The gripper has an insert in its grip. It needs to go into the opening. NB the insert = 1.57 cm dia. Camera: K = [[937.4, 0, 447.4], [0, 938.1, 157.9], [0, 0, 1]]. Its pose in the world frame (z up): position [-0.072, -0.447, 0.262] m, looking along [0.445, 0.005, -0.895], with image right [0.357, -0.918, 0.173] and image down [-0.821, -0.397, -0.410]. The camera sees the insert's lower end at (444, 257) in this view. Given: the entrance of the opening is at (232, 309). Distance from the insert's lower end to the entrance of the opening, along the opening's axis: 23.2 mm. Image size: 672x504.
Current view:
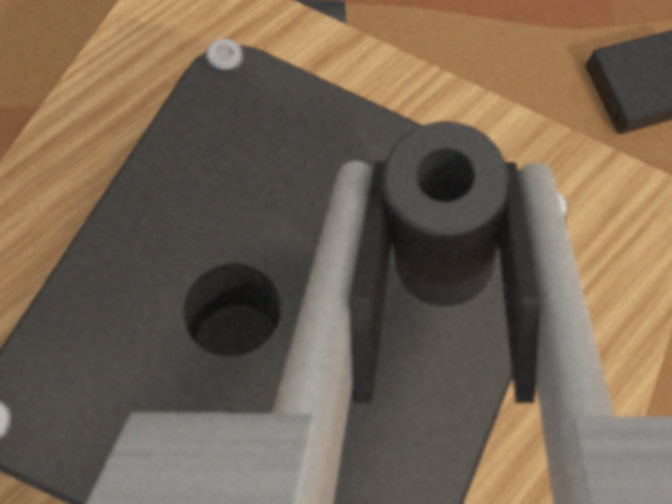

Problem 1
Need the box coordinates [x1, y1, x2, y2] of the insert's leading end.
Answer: [394, 210, 495, 306]
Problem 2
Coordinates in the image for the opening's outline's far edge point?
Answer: (244, 264)
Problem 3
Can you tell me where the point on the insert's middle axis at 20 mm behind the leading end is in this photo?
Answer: (445, 209)
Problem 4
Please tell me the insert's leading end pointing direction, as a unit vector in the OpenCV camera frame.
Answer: [-0.01, 0.42, 0.91]
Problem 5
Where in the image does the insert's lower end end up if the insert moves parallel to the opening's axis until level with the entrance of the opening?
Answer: (422, 298)
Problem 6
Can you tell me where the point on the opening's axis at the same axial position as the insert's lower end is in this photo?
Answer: (227, 267)
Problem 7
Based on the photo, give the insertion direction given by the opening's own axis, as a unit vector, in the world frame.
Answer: [0.00, 0.00, -1.00]
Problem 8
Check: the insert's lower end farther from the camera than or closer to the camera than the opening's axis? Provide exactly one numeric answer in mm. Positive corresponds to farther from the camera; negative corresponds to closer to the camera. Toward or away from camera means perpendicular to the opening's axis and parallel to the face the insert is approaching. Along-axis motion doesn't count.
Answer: 8.5
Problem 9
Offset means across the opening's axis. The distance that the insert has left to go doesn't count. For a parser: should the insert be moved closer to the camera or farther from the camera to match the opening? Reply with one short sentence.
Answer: It should be moved closer to the camera.
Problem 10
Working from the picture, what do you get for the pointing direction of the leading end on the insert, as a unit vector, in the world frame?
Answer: [0.05, -0.16, -0.99]
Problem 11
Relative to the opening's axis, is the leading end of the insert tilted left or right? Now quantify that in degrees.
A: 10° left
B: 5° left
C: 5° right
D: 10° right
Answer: D
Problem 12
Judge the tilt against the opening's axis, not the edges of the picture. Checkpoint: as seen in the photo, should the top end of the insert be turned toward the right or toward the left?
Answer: right
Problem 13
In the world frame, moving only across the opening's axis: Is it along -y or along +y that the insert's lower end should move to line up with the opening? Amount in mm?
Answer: 29.3 mm +y
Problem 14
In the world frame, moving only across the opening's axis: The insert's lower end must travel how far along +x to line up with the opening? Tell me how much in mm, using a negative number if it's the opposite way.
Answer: -15.1
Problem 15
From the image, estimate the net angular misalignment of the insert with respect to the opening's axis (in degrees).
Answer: 10
